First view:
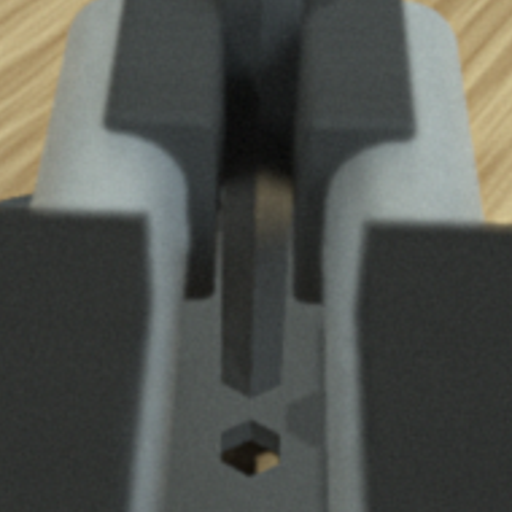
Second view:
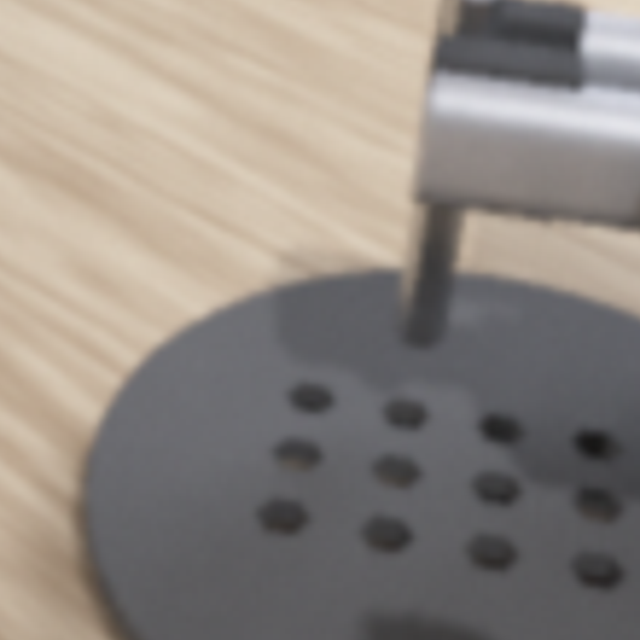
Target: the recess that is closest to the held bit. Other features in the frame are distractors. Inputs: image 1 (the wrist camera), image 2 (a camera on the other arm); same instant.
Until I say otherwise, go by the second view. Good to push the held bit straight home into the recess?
Yes. It's lined up and straight, so guide it straight in.
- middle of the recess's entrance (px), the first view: [250, 447]
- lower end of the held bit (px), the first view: [251, 372]
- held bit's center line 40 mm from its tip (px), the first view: [261, 33]
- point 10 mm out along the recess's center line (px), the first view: [252, 387]
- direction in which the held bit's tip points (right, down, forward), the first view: [0.00, 0.73, 0.68]
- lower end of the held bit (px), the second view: [418, 337]
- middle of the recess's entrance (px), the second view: [405, 413]
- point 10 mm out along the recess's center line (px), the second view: [415, 352]
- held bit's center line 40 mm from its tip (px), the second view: [466, 47]
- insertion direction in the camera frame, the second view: [-0.07, 0.81, 0.58]
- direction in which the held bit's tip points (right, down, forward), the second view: [-0.08, 0.81, 0.58]
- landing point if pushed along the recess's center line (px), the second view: [406, 414]
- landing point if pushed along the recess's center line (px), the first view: [249, 448]
